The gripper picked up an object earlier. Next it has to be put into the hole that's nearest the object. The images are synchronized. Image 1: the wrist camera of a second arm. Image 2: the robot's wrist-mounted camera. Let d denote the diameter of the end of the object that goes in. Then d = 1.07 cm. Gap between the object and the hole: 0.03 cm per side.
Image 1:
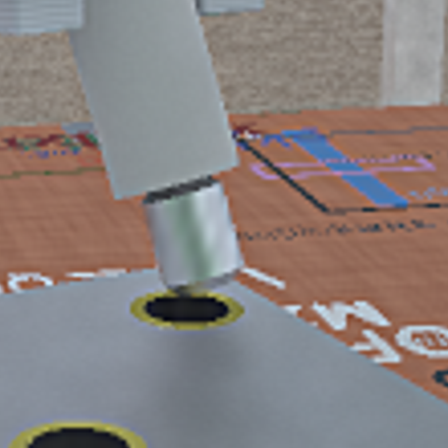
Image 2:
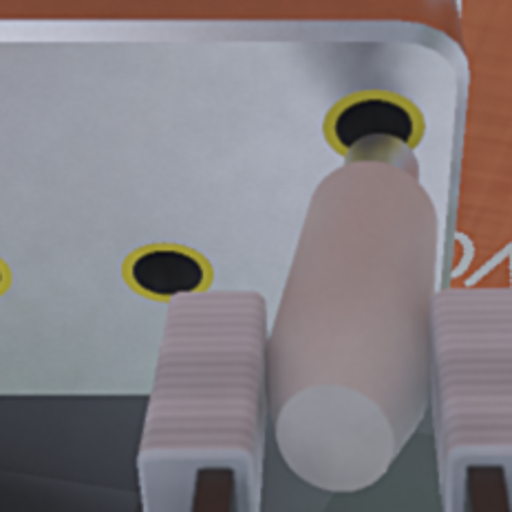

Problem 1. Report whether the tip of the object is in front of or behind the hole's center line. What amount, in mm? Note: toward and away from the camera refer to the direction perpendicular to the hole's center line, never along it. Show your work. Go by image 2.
Image 2: tip at (382, 164), hole at (373, 127)
Image 1: tip at (207, 287), hole at (186, 309)
Let g be the gap along the axis, d the offset away from image 2's camera, and s the offset to the right in image 2
s ≈ 0.9 mm
In image 2 it looks 4.9 mm out along the axis: 0.73 g + 0.68 d = 4.9
In image 1 it looks 2.9 mm out along the axis: 0.94 g - 0.29 d + 0.19 s = 2.9
Solving: g = 3.9 mm, d = 3.1 mm
Final answer: Behind, 3.1 mm
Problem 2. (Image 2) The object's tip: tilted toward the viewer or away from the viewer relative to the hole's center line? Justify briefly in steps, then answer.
If it were straight, the object would be seen about 49° from end-on
It's seen about 30° from end-on
Its tail end leans 49 - 30 = 19° toward the viewer, so its tip points away from the viewer
Final answer: Away
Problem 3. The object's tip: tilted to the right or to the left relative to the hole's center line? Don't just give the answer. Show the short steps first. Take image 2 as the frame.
Tip at (382, 164)
30 mm back along its center line: (357, 308)
If it were straight, that would be at (394, 382)
The difference has a component of 33.1 px to the left
At about 9.06 px/mm, that's 33.1 / 9.06 = 3.7 mm
Its tail end leans asin(3.7 / 30) = 7° that way, so its tip points to the right
Final answer: Right
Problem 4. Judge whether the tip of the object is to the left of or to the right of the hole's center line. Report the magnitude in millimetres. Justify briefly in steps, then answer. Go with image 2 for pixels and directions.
Tip at (382, 164), hole at (373, 127)
Gap along the axis ≈ 3.8 mm
Pushed straight in, it lands at (381, 142)
Its miss has a component of 6.6 px to the right
Scale that way ≈ 6.97 px/mm
Offset = 6.6 / 6.97 = 0.9 mm
Final answer: Right, 0.9 mm
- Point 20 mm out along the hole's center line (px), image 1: (190, 159)
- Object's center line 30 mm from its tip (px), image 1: (142, 59)
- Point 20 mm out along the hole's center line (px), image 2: (379, 253)
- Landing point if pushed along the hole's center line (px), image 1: (206, 315)
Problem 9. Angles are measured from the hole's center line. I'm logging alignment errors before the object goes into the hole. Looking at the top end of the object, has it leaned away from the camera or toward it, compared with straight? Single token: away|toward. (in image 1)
away
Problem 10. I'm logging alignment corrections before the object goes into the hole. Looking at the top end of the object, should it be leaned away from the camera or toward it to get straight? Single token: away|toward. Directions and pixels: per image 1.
toward
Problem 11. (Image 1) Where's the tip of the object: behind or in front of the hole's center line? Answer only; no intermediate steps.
In front
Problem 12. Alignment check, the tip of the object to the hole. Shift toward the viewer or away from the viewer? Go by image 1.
Away
